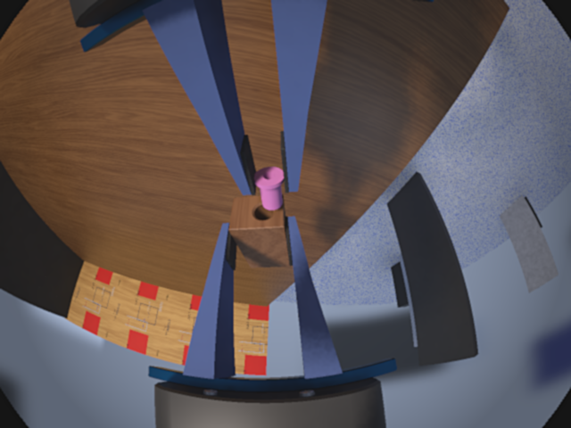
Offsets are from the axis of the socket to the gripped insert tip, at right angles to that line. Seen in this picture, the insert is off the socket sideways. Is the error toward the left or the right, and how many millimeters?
Toward the right, 6 mm

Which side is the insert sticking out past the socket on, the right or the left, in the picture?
right

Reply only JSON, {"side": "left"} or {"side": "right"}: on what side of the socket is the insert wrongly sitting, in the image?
{"side": "right"}

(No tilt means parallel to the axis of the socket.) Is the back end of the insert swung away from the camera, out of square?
Yes
